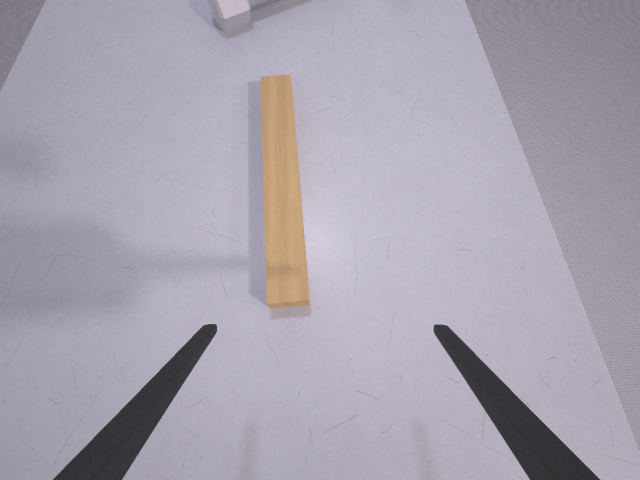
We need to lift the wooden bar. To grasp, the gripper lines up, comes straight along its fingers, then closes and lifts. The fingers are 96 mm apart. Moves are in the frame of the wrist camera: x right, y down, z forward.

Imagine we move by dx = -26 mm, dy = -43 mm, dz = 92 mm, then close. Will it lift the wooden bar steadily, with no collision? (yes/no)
no

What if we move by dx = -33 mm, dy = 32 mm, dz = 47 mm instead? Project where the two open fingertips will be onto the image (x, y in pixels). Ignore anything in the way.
(188, 359) and (349, 359)

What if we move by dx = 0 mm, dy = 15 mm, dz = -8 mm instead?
(210, 369) and (441, 370)

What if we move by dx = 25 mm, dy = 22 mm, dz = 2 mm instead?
(272, 375) and (486, 376)

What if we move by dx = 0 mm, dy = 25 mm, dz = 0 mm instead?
(217, 384) and (433, 385)
